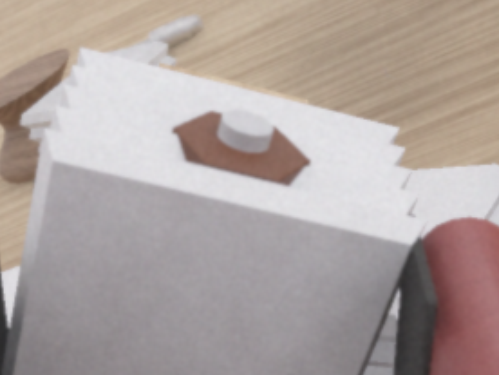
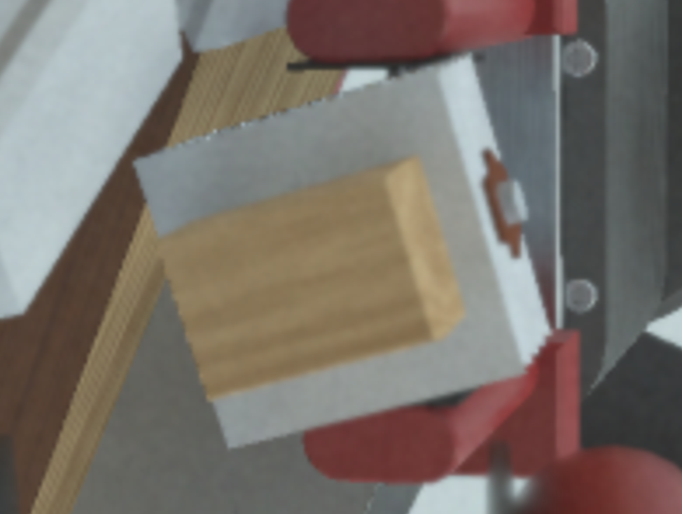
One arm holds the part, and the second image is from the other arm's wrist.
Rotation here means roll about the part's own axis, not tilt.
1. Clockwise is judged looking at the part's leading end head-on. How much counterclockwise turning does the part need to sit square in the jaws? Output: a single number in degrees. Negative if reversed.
-15

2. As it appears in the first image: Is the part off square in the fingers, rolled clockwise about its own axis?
Yes

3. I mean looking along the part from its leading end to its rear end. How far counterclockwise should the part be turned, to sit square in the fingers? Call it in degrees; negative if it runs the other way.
-15
